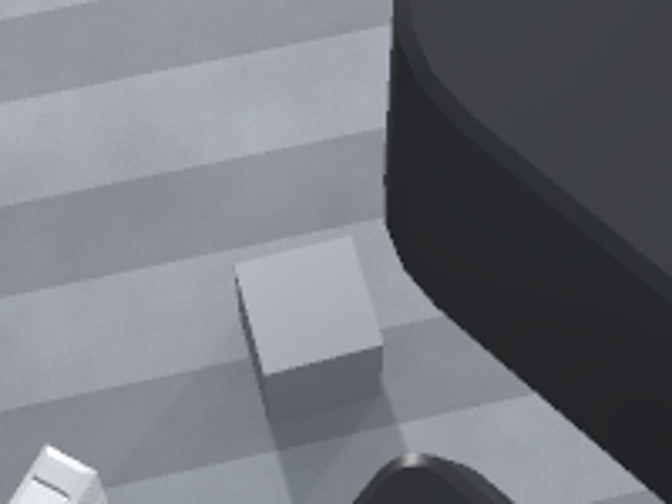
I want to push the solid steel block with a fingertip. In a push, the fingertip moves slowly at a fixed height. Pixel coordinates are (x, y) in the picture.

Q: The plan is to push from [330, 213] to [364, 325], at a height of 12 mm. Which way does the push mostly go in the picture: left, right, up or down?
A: down

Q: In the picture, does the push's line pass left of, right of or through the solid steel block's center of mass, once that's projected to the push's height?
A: Right of it

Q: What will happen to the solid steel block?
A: It slides, and turns clockwise by about 50° (seen from above).
